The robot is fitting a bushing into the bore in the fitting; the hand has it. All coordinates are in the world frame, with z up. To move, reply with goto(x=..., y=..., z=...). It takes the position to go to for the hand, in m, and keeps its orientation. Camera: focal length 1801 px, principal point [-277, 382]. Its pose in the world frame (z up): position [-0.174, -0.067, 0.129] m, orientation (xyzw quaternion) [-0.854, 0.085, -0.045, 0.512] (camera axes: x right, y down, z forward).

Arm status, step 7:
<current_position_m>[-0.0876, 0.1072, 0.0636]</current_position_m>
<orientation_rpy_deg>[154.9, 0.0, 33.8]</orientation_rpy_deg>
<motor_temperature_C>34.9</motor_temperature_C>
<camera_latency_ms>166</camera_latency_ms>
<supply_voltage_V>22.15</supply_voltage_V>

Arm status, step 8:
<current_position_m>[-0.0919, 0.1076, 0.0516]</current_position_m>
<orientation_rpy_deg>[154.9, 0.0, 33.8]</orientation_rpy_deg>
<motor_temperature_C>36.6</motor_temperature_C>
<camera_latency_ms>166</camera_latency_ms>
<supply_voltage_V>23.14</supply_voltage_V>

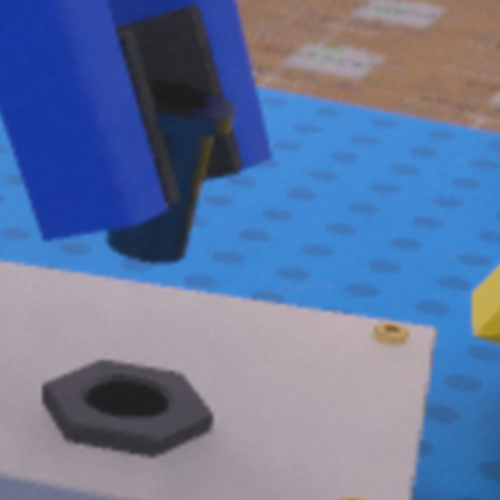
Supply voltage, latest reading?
23.14 V
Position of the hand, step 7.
[-0.0876, 0.1072, 0.0636]
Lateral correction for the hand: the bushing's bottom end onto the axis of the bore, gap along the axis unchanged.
goto(x=-0.0917, y=0.1087, z=0.0516)
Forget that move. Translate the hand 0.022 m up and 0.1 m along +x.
goto(x=0.0081, y=0.1076, z=0.0736)
